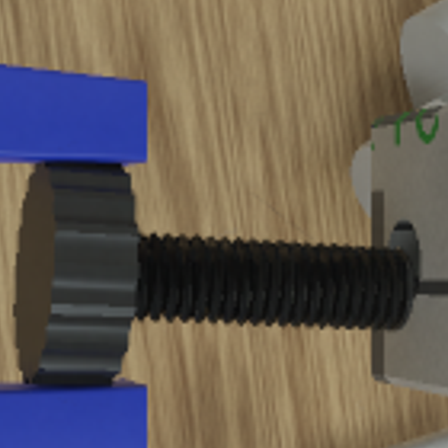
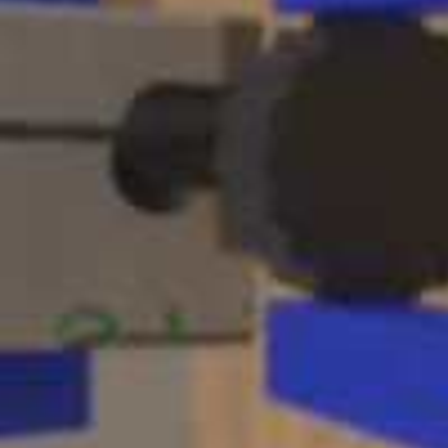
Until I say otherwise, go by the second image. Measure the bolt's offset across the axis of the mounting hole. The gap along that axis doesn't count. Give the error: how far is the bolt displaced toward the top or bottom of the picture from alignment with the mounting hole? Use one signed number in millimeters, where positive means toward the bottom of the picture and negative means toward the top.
-3.0 mm

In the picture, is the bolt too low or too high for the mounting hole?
It's too high in the picture.

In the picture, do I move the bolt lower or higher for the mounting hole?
Move it lower in the picture.

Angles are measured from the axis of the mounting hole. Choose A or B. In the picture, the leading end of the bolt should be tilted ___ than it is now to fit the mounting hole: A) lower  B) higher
A
